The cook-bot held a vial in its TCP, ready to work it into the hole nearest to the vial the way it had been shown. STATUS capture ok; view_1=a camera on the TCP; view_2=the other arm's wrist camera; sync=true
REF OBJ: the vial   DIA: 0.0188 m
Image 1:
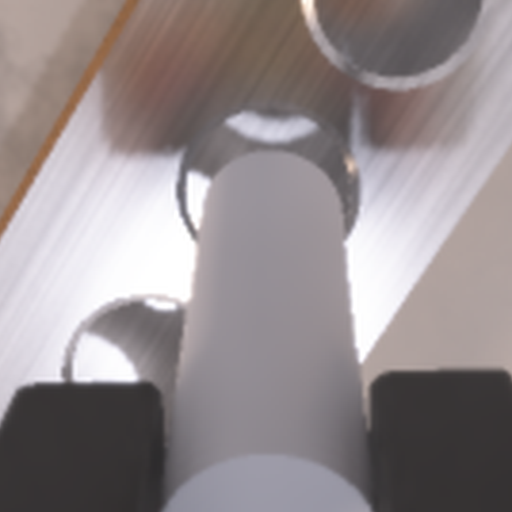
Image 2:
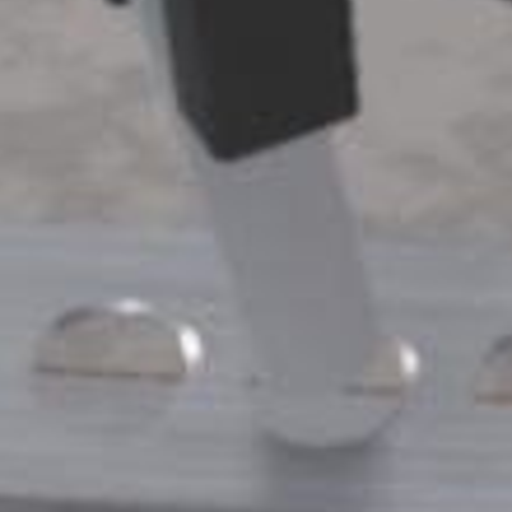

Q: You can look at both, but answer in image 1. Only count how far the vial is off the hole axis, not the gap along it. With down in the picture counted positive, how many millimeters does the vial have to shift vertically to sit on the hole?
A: -1.5 mm
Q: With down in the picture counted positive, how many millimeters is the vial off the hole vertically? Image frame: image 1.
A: 1.5 mm
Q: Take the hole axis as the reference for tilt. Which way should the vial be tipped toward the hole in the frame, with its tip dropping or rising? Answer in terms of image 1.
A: dropping
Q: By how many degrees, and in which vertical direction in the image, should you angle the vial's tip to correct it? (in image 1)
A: 7° down
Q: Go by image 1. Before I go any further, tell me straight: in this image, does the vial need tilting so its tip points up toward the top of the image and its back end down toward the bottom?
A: No
